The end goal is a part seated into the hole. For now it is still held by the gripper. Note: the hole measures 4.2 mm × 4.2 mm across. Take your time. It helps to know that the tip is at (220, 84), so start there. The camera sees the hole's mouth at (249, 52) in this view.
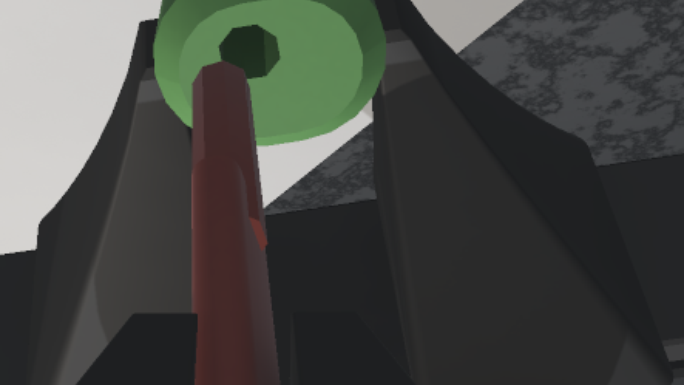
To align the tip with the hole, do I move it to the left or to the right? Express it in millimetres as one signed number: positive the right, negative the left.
2.0
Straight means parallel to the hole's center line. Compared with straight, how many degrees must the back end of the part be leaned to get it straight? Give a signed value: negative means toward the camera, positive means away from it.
-2.1°
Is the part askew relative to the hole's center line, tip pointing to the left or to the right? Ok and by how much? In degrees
2.8° left
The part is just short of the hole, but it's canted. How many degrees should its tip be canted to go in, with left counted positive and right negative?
-2.8°
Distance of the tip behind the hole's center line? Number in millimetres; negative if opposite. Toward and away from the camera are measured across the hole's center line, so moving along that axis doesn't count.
0.5
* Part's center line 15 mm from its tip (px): (229, 225)
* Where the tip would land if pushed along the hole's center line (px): (221, 58)
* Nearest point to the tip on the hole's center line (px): (250, 78)
